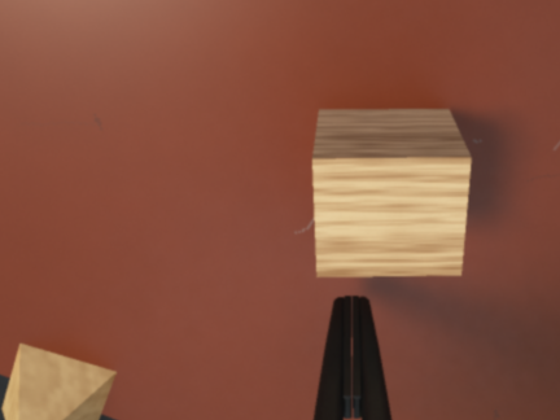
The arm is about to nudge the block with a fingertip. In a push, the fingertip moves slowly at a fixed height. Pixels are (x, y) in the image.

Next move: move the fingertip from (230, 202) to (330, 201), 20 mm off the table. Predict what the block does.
It slides along with almost no turn.
